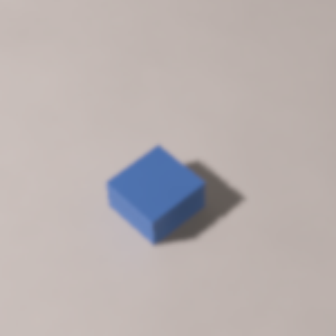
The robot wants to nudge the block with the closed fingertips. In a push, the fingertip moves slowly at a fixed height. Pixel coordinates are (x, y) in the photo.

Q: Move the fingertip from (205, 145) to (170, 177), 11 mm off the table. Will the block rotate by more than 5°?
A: No
